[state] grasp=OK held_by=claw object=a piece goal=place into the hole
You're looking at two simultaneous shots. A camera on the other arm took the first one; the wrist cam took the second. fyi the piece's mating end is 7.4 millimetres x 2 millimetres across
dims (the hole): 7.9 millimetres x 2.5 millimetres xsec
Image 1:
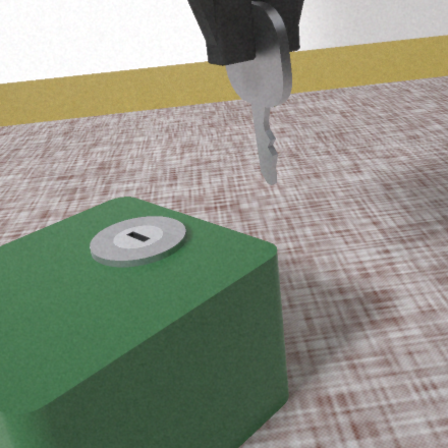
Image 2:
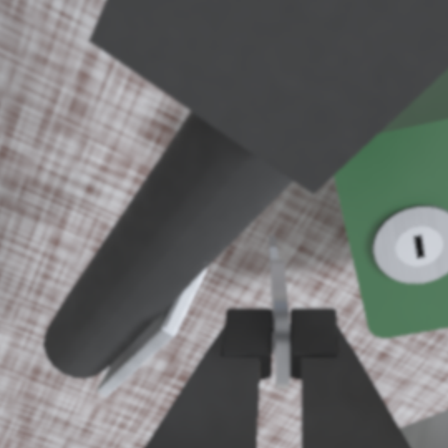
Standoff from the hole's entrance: 4.5 mm
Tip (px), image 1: (272, 183)
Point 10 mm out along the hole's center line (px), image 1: (131, 203)

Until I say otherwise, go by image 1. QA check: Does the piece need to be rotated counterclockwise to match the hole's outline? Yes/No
Yes
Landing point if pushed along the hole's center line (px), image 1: (273, 197)
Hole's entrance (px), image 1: (138, 236)
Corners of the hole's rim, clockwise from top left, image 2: (413, 236), (422, 234), (425, 257), (416, 258)
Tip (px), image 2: (272, 239)

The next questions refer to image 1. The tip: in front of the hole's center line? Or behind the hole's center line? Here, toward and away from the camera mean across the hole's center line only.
Behind

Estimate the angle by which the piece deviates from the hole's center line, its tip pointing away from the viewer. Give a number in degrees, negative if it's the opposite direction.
+2.7

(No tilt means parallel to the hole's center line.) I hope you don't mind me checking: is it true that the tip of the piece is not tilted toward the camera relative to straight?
Yes
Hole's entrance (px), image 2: (419, 246)
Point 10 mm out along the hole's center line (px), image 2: (424, 266)
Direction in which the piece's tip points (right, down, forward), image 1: [0.14, 0.88, 0.45]
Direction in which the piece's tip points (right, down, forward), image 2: [-0.07, -0.59, 0.80]
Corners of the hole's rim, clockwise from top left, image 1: (125, 234), (133, 231), (151, 238), (143, 242)
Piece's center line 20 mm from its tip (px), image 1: (263, 119)

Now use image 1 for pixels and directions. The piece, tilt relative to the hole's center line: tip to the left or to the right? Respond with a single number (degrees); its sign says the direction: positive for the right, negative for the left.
+3.3

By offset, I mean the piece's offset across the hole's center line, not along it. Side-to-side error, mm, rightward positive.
39.4 mm

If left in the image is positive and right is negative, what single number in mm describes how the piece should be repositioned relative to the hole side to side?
+39.4 mm
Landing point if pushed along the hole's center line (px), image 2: (272, 230)

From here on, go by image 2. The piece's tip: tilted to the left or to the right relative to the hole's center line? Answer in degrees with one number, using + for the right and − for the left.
-4.3

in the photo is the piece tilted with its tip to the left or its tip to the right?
left
